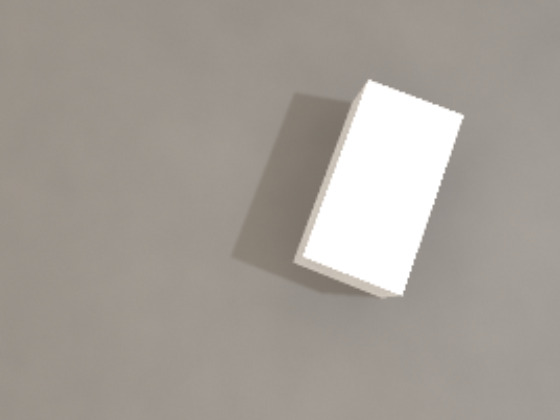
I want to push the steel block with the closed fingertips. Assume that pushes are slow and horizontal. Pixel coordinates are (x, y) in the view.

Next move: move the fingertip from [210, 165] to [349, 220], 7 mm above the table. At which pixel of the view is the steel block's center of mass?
[375, 191]

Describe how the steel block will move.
It slides, and turns counterclockwise by about 40° (seen from above).
